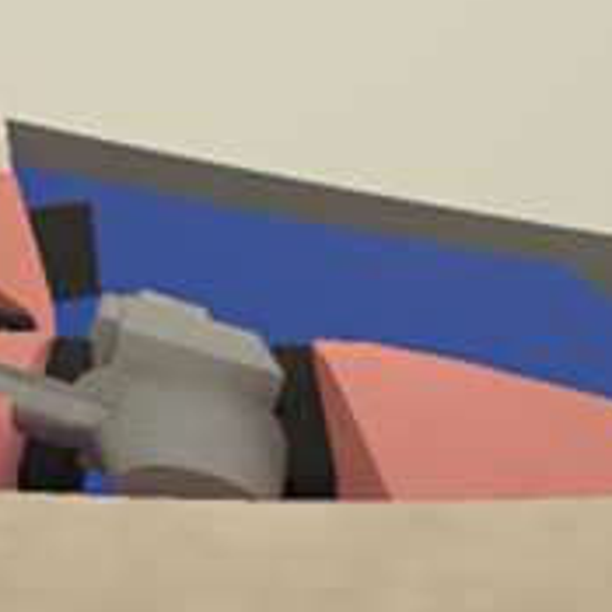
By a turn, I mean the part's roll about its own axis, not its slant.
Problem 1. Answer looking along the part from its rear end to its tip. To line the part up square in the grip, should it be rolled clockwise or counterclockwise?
counterclockwise
